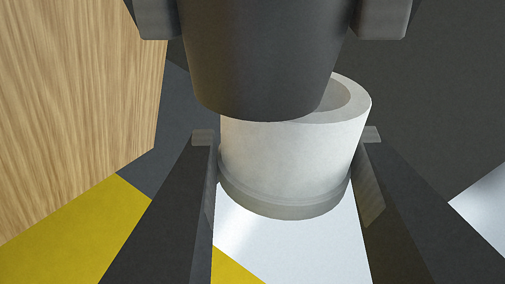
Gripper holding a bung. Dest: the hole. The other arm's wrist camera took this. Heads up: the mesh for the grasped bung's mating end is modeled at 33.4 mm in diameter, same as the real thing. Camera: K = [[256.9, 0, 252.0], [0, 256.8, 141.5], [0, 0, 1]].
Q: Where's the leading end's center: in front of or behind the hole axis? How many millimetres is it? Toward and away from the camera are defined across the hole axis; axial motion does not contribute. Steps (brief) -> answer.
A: Leading end at (257, 90), hole at (294, 86)
Gap along the axis ≈ 5.6 mm
Pushed straight in, it lands at (256, 110)
Its miss has a component of 28.4 px toward the viewer
Scale that way ≈ 1.48 px/mm
Offset = 28.4 / 1.48 = 19.2 mm
Answer: In front, 19.2 mm
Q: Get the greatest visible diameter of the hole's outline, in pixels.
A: 111 px
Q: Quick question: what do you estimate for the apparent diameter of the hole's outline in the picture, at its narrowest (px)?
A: 43 px
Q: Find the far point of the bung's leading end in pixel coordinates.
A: (263, 69)
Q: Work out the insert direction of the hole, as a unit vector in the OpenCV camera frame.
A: [-0.06, 0.82, 0.57]
